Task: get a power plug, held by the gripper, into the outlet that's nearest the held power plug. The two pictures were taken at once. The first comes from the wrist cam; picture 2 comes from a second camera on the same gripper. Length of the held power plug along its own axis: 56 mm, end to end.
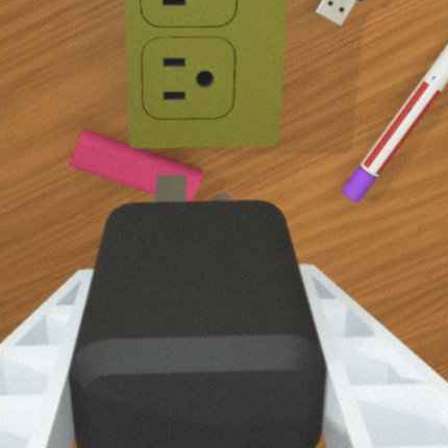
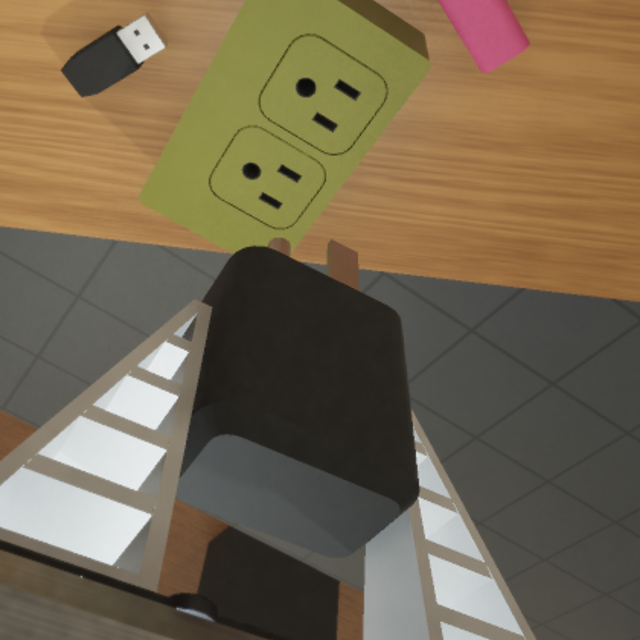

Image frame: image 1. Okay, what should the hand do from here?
Swing the power plug's rear end 2.8 degrees right, pivoting on its tip. Shift the power plug 2.4 mm right and 0.5 mm to the near side. Then slide it straight in.
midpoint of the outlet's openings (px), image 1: (188, 79)
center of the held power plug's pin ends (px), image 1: (195, 202)
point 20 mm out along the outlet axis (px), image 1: (191, 98)
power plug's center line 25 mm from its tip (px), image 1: (196, 273)
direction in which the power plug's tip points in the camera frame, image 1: [-0.03, -0.31, 0.95]
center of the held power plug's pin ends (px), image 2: (304, 258)
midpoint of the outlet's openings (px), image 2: (322, 97)
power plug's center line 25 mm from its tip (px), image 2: (298, 343)
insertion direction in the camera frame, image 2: [0.11, -0.56, 0.82]
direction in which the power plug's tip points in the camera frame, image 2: [0.06, -0.58, 0.82]
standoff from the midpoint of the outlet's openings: 84.9 mm
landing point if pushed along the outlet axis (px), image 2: (329, 99)
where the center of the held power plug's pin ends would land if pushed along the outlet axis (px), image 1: (182, 81)
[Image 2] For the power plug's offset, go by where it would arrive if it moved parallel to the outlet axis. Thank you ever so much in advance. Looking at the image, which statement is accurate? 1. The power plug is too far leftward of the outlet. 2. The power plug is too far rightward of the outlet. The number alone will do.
2
